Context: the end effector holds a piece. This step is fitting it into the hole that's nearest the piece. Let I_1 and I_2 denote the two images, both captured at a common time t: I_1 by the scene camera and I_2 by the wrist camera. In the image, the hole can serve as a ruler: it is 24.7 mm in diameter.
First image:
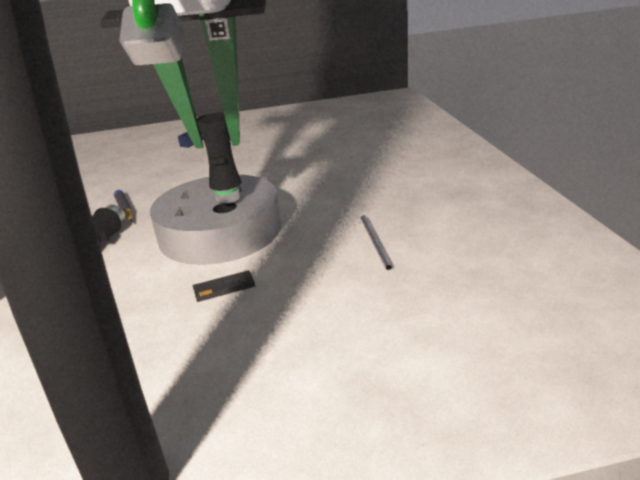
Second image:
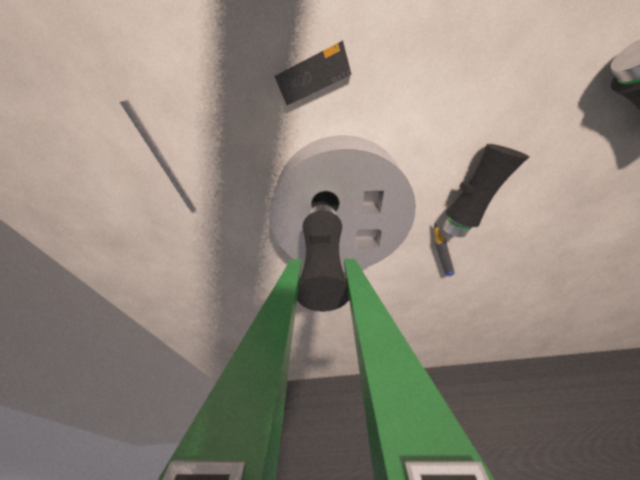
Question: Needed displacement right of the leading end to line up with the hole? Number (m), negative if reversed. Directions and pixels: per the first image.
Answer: -0.005
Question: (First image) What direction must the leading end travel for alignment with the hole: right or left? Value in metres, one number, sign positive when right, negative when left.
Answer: -0.005
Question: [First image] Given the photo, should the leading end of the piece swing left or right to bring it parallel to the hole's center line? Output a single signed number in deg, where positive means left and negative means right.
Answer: 0
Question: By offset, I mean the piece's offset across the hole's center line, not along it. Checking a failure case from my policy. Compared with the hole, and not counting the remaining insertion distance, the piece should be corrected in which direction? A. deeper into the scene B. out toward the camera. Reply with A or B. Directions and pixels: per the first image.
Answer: B
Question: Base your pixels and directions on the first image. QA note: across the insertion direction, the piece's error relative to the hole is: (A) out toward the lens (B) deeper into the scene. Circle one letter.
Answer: B
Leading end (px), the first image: (228, 198)
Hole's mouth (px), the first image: (224, 207)
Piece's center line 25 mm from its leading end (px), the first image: (223, 175)
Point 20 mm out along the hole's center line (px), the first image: (221, 189)
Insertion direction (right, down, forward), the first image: [0.09, 0.86, 0.50]
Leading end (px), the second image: (322, 216)
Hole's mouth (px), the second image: (325, 203)
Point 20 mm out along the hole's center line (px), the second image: (325, 216)
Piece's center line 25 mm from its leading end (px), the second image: (322, 234)
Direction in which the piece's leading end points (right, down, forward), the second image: [0.00, -0.63, 0.78]
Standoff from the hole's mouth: 0.006 m
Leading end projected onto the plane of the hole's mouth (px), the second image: (322, 213)
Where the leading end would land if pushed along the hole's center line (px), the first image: (229, 203)
